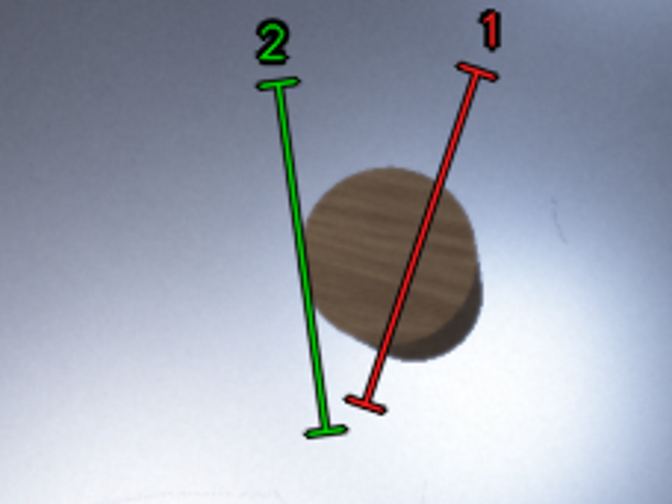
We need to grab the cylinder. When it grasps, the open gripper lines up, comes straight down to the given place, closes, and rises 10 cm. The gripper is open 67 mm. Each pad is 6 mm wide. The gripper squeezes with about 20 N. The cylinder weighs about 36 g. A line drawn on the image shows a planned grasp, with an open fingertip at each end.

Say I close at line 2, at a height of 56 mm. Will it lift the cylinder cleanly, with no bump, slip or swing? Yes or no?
No
